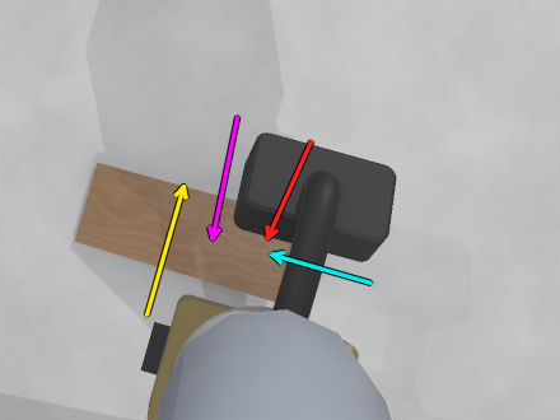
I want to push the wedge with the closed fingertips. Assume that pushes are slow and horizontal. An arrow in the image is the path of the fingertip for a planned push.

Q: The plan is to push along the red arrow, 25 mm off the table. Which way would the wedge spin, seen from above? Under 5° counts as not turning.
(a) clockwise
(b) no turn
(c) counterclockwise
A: a
